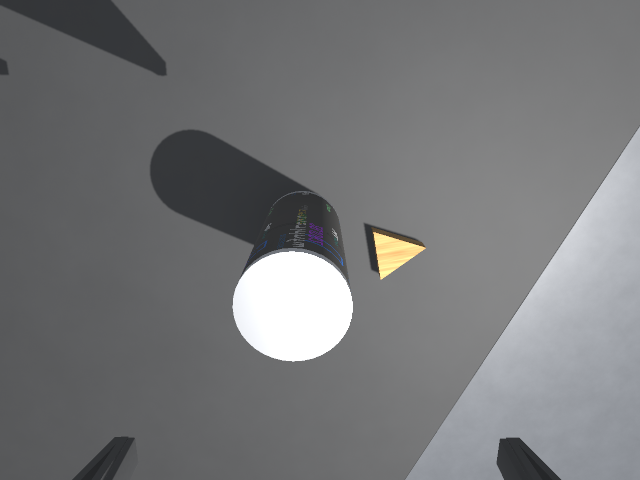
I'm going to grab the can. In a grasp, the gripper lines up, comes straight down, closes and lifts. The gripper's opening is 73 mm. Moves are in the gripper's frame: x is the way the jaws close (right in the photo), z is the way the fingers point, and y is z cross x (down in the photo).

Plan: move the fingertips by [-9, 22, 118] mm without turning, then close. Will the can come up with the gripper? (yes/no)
yes
